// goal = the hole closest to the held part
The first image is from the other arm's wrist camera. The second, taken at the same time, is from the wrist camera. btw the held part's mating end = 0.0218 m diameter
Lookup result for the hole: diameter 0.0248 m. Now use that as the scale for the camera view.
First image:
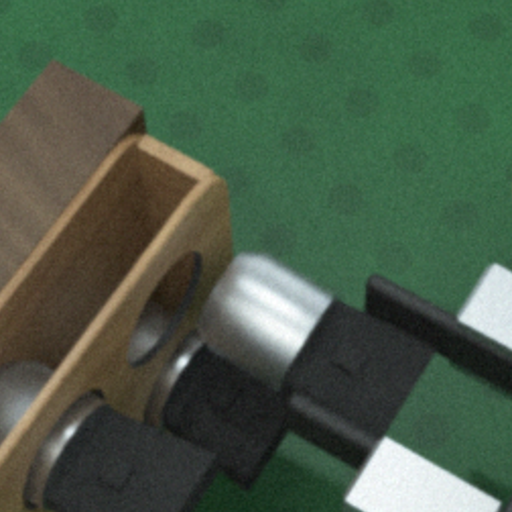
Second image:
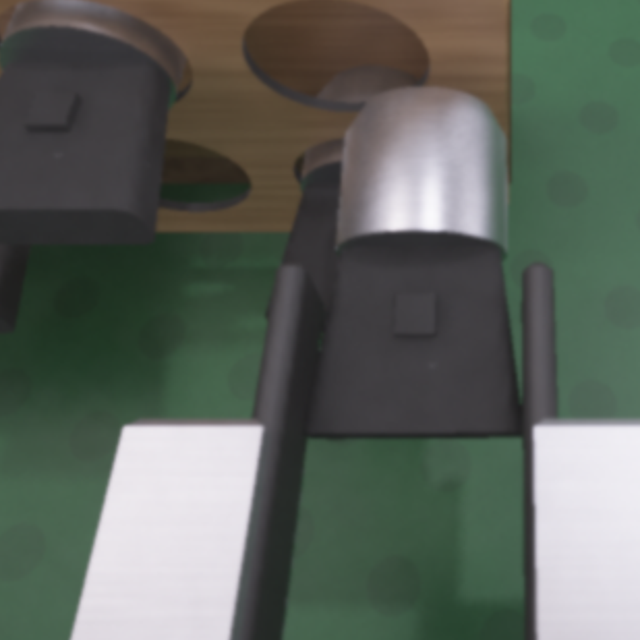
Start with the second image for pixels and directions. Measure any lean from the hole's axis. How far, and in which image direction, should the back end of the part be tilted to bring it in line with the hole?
2° to the left
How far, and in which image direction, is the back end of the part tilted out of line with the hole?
2° to the right
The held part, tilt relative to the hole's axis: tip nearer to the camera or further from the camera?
Nearer
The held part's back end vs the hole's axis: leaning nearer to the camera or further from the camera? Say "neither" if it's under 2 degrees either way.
Further
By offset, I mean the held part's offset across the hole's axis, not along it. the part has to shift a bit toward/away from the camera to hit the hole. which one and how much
toward, 4.5 mm
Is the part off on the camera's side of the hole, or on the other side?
the other side
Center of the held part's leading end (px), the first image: (221, 289)
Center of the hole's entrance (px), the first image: (165, 309)
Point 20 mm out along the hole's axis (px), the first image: (256, 361)
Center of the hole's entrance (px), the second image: (337, 60)
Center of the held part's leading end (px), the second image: (427, 115)
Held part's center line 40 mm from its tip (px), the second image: (415, 423)
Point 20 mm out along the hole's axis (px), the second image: (318, 191)
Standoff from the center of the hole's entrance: 0.0044 m
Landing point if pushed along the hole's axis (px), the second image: (429, 89)
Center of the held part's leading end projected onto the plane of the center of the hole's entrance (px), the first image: (202, 278)
